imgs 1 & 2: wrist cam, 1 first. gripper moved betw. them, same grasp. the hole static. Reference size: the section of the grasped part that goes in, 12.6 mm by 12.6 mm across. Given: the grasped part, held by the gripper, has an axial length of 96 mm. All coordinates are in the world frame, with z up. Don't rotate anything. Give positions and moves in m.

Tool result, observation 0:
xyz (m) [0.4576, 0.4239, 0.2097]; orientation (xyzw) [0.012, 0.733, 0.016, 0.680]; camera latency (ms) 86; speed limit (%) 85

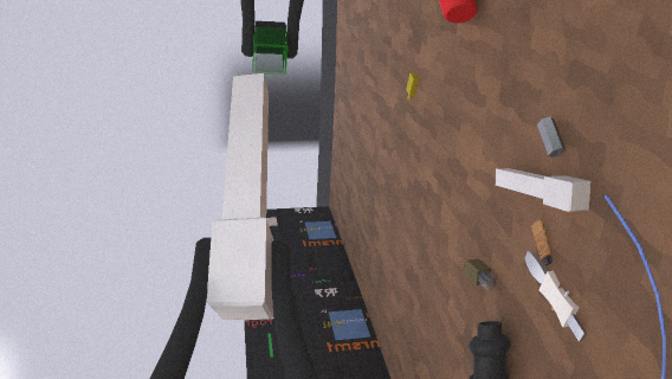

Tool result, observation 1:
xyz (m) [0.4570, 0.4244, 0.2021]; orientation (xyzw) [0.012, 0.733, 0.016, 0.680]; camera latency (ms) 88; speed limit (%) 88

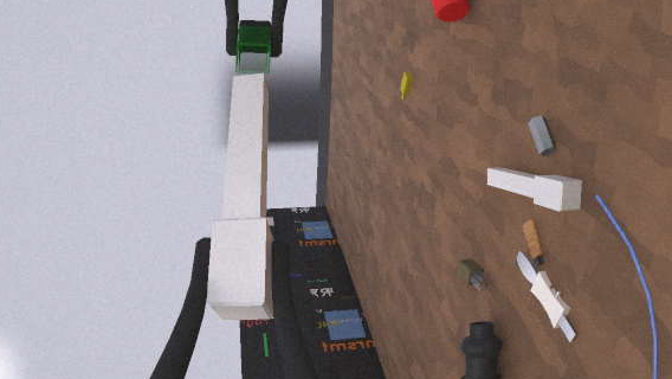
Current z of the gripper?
0.2021
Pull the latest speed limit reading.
88%
